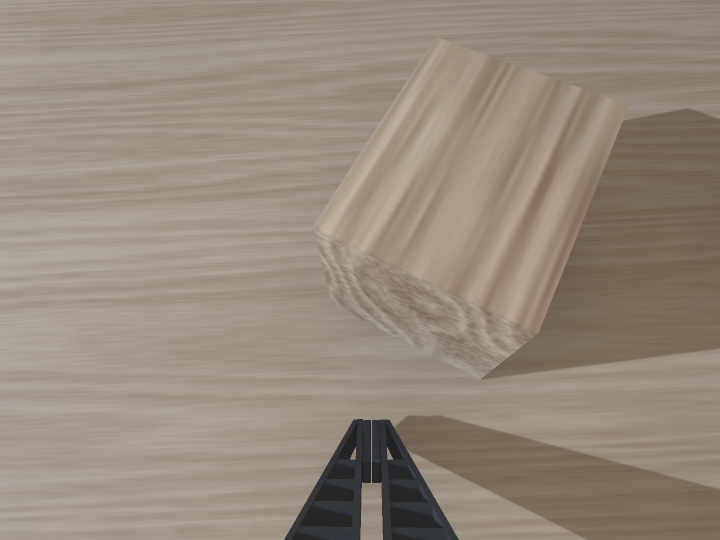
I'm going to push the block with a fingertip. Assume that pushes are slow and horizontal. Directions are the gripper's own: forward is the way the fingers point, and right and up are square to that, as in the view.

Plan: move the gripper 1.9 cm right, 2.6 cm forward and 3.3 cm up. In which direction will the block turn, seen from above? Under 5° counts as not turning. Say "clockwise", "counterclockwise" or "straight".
straight
